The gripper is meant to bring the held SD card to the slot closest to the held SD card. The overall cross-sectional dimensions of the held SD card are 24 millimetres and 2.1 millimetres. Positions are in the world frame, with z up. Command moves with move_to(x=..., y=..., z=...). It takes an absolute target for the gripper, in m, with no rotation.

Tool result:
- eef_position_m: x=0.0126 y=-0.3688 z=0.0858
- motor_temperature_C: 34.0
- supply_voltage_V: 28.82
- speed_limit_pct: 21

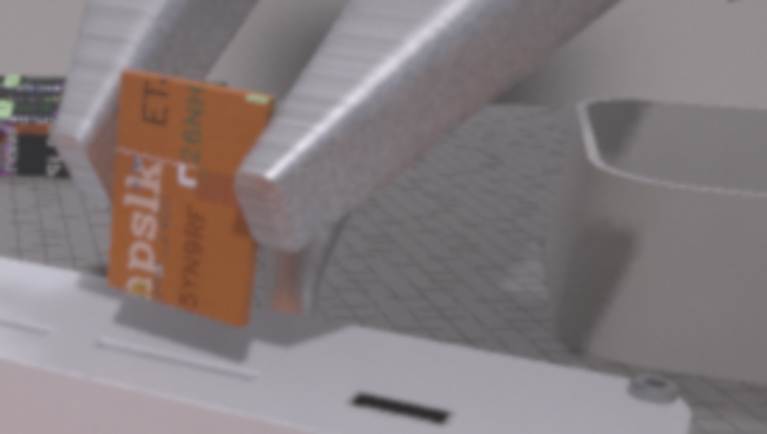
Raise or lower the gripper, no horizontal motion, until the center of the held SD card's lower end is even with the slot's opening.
move_to(x=0.0126, y=-0.3688, z=0.0775)
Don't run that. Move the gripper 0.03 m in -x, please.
move_to(x=-0.0174, y=-0.3688, z=0.0858)
